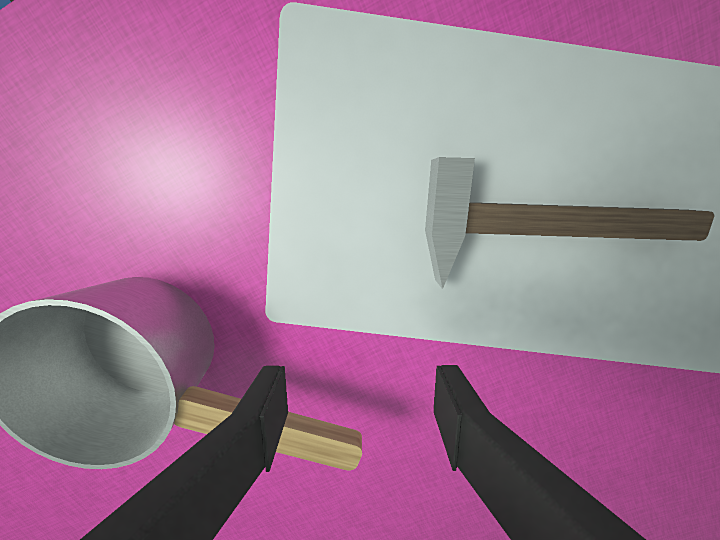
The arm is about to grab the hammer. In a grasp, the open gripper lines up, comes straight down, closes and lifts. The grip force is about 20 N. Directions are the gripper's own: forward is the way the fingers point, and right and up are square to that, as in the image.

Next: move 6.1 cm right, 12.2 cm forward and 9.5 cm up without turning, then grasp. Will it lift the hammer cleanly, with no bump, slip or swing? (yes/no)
yes

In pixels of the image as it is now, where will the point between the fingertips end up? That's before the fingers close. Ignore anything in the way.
(449, 152)

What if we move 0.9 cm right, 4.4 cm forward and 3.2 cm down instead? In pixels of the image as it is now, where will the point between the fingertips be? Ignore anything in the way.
(376, 388)

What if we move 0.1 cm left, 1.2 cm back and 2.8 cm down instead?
(359, 476)
